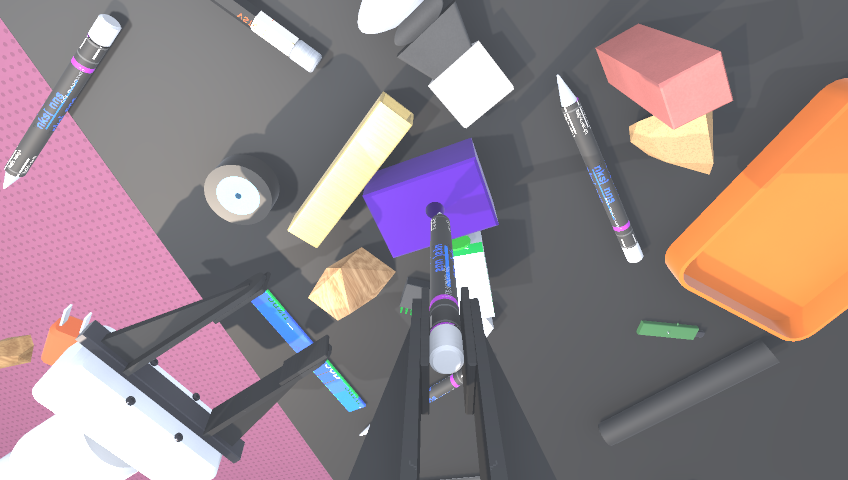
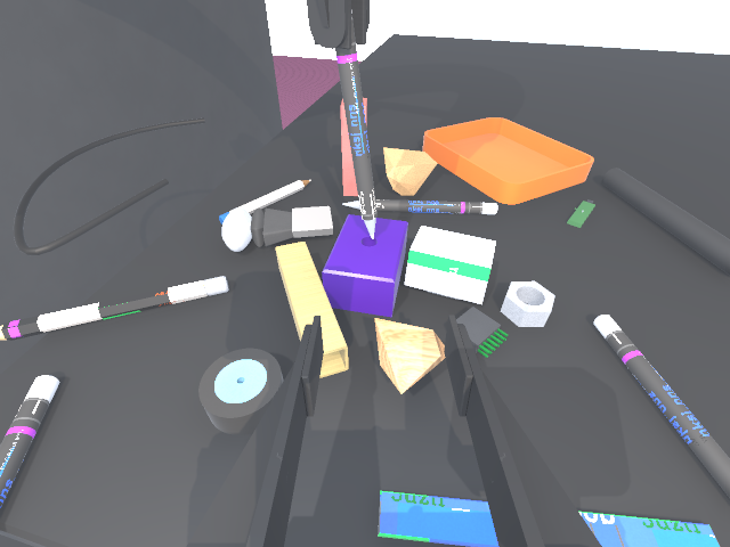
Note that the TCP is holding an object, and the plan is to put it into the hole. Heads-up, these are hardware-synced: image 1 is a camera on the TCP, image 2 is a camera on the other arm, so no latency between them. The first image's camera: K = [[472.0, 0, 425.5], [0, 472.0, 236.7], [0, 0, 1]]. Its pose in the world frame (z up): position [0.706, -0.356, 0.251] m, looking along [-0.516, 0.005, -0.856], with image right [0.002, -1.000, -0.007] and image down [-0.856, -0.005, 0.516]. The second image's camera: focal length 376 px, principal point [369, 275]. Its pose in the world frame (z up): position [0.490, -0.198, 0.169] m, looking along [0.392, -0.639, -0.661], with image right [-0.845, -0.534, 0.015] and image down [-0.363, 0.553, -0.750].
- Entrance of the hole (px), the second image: [369, 241]
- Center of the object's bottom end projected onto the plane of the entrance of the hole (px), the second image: [372, 240]
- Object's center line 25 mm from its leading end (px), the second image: [367, 202]
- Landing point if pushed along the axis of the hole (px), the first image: [439, 212]
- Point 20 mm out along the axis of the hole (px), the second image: [369, 214]
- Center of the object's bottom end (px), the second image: [372, 239]
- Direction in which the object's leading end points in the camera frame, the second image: [0.13, 0.80, 0.59]

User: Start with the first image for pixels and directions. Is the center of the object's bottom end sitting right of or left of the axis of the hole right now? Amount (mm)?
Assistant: Right, 2.4 mm

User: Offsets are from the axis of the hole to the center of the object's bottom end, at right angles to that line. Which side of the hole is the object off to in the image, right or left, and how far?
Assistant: Right, 2.4 mm
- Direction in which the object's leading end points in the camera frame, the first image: [0.01, -0.37, 0.93]
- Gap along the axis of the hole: 0.9 mm
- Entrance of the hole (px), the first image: [435, 210]

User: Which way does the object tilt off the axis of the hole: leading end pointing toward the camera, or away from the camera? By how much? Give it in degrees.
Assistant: Away, 9°

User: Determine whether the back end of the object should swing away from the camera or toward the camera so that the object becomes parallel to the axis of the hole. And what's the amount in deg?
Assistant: Away, 9°
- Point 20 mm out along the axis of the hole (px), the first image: [435, 229]
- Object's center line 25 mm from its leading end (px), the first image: [440, 229]

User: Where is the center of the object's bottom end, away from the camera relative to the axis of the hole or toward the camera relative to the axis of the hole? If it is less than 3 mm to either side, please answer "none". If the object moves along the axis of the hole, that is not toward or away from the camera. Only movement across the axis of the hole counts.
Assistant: none

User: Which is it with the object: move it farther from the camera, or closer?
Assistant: Move it closer to the camera, 1.2 mm.
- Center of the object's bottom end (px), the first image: [439, 212]

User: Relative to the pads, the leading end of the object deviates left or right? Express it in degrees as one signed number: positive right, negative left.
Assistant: 0
